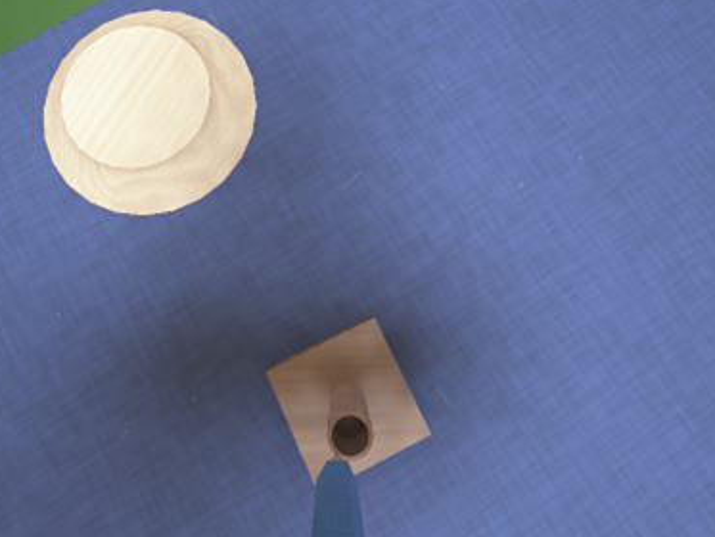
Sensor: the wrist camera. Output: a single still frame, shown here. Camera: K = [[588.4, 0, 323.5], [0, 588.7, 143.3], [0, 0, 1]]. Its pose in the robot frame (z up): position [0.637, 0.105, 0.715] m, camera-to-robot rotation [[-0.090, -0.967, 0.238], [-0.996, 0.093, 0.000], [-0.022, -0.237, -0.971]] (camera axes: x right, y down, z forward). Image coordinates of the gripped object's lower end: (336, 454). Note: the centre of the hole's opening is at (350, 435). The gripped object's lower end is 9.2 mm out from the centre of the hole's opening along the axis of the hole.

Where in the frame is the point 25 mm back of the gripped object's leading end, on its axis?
(336, 480)

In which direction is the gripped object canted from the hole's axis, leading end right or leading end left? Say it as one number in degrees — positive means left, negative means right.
0

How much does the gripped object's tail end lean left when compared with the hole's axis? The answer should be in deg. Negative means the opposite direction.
0

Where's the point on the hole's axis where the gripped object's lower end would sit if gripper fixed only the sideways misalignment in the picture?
(351, 443)

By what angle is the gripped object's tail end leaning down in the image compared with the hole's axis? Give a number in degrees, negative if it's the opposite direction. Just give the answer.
0

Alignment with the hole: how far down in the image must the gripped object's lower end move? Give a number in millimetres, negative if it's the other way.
-3.3

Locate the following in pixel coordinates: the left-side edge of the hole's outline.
(331, 435)

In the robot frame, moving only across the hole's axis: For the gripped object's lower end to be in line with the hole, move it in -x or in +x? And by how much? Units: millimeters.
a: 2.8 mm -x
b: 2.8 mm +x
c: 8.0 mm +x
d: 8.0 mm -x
b

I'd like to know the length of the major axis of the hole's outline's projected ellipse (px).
41

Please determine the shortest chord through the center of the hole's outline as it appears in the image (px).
38

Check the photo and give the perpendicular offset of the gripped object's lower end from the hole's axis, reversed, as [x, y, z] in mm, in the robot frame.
[2.8, -4.8, 0.0]

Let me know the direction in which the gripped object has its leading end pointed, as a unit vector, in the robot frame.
[0.00, 0.01, -1.00]

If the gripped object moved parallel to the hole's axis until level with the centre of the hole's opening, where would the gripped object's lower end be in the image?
(336, 446)

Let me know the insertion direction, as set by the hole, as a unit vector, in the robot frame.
[0.00, 0.00, -1.00]

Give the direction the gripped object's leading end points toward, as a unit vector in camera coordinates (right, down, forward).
[0.01, 0.24, 0.97]

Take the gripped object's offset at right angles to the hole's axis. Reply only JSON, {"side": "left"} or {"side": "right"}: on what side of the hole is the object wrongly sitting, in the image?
{"side": "left"}

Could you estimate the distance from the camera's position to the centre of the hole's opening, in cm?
21.0 cm
